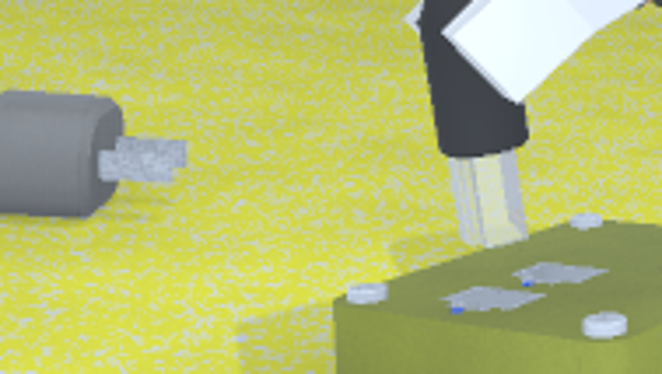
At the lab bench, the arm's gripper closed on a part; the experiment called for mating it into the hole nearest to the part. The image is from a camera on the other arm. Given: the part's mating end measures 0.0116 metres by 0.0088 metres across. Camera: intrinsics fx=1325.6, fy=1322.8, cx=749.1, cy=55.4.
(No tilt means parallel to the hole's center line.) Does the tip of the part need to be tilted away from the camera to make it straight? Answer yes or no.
no

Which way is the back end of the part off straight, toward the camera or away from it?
Toward the camera, by 5°.

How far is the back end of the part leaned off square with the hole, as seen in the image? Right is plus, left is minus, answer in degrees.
-6°

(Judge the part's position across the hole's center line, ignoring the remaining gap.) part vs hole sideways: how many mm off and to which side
1.3 mm, right
